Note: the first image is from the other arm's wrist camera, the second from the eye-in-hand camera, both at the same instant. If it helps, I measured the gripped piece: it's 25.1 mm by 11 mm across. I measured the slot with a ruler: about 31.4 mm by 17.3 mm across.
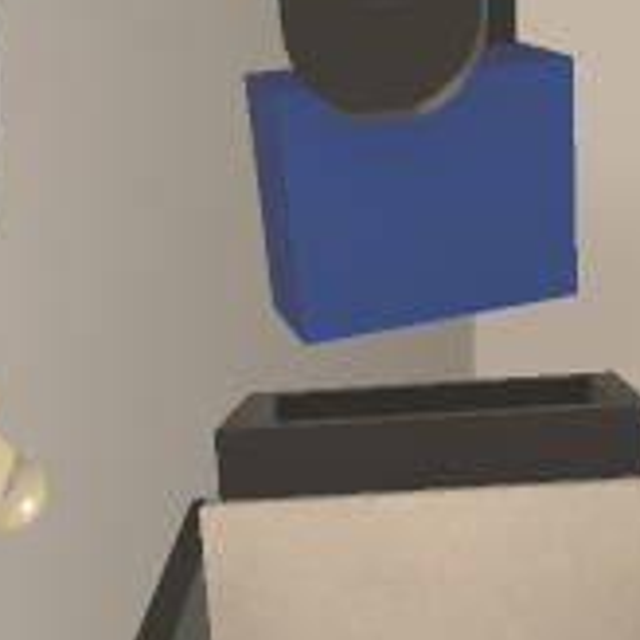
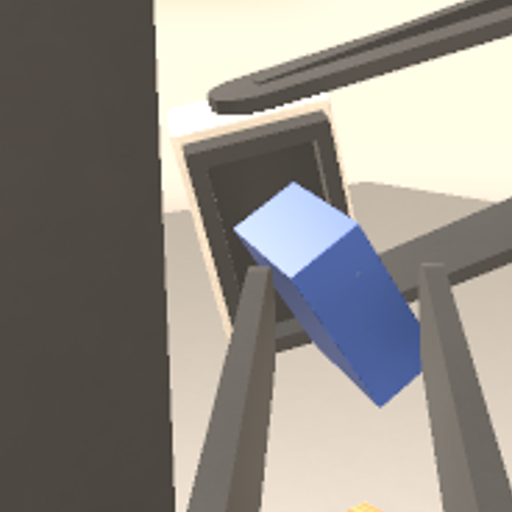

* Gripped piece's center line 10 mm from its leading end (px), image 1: [416, 191]
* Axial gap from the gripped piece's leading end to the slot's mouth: 8.9 mm
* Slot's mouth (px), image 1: [433, 398]
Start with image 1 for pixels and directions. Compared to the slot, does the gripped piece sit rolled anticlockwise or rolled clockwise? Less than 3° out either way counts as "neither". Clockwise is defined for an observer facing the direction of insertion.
Anticlockwise
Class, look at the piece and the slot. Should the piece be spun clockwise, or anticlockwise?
clockwise
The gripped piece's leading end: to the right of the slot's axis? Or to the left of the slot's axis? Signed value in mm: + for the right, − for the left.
-0.3
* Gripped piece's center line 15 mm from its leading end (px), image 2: [350, 304]
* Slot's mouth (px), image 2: [284, 246]
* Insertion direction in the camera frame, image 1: [0.06, 0.98, 0.17]
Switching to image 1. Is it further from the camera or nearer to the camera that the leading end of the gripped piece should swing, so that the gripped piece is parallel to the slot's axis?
Nearer
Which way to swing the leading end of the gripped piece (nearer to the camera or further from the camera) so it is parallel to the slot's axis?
Nearer
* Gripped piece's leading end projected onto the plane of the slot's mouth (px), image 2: [296, 244]
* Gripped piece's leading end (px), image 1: [424, 302]
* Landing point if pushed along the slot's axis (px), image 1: [429, 401]
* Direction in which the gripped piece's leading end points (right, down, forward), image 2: [-0.47, -0.28, 0.84]
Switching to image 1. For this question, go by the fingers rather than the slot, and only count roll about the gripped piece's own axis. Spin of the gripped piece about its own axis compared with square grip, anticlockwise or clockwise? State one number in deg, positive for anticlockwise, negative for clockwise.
30
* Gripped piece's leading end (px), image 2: [305, 267]
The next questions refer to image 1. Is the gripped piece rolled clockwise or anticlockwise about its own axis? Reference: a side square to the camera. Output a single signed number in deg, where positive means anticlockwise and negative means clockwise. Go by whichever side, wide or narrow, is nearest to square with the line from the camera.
18
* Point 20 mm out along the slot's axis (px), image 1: [420, 176]
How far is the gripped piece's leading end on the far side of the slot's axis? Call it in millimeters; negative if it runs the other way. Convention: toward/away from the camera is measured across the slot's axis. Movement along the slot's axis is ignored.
-1.9
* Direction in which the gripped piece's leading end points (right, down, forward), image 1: [0.06, 0.91, 0.41]
